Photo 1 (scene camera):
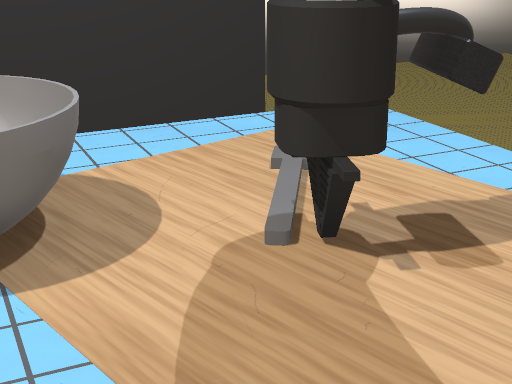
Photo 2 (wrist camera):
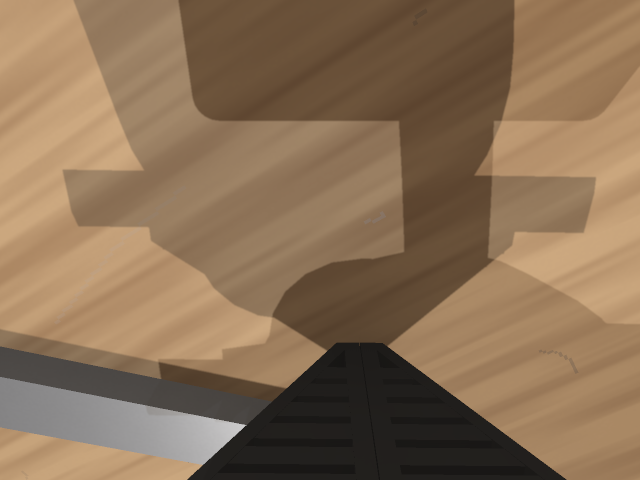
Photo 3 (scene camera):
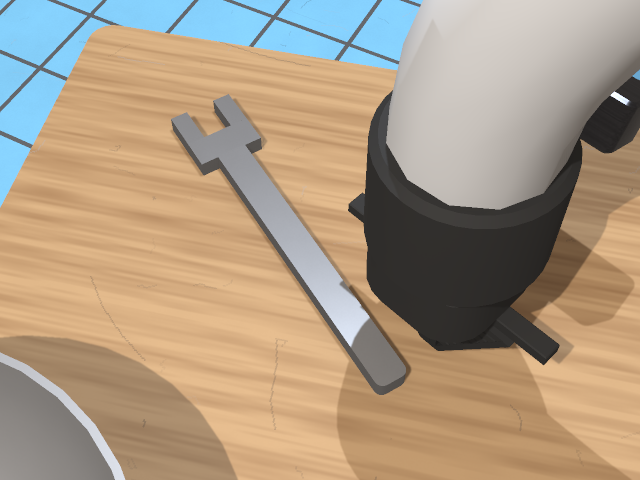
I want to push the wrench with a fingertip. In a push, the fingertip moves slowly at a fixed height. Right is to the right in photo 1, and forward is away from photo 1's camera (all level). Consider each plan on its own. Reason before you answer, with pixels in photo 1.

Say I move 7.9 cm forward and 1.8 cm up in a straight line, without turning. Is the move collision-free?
Path of the gripper's tip: (326, 234) to (317, 165)
Height above the table: 0.4 cm to 2.2 cm
Nothing is in the way.
Answer: Yes.

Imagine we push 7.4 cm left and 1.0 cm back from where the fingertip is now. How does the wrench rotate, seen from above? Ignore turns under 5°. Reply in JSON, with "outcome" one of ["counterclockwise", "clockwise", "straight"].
Center of mass: (288, 183)
Path: (326, 234) to (199, 241)
Looking along the push, its line passes 9.4 cm left of the center of mass.
Pushing on the left turns it clockwise.
Answer: {"outcome": "clockwise"}

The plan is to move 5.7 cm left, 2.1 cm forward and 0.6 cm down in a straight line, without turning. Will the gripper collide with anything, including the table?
Path of the gripper's tip: (326, 234) to (232, 230)
Height above the table: 0.4 cm to -0.2 cm
After 1.5 cm, a finger hits the wrench at (292, 218).
Answer: Yes

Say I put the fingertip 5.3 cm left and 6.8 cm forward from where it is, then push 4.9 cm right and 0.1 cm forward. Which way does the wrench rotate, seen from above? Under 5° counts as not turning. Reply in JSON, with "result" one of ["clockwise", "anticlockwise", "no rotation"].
Center of mass: (288, 183)
Path: (239, 195) to (310, 194)
Looking along the push, its line passes 2.3 cm right of the center of mass.
Pushing on the right turns it counterclockwise.
Answer: {"result": "anticlockwise"}

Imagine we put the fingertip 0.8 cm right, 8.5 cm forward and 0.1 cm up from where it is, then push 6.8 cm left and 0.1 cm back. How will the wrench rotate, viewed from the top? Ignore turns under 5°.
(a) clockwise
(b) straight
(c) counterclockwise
Center of mass: (288, 183)
Path: (327, 186) to (229, 187)
Looking along the push, its line passes 0.8 cm left of the center of mass.
Pushing on the left turns it clockwise.
Answer: a

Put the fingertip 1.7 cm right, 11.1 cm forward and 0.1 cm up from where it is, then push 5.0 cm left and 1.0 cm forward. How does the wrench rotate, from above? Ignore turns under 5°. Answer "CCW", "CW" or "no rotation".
Center of mass: (288, 183)
Path: (336, 175) to (268, 171)
Looking along the push, its line passes 2.5 cm right of the center of mass.
Pushing on the right turns it counterclockwise.
Answer: CCW

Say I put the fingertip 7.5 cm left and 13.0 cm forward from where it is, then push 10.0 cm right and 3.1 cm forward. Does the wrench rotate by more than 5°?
Center of mass: (288, 183)
Path: (211, 168) to (338, 155)
Looking along the push, its line passes 5.3 cm left of the center of mass.
Pushing on the left turns it clockwise.
Answer: Yes

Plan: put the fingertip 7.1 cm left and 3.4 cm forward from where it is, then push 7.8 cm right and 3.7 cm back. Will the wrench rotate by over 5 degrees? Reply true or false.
Center of mass: (288, 183)
Path: (208, 213) to (337, 235)
Looking along the push, its line passes 7.6 cm right of the center of mass.
Pushing on the right turns it counterclockwise.
Answer: true
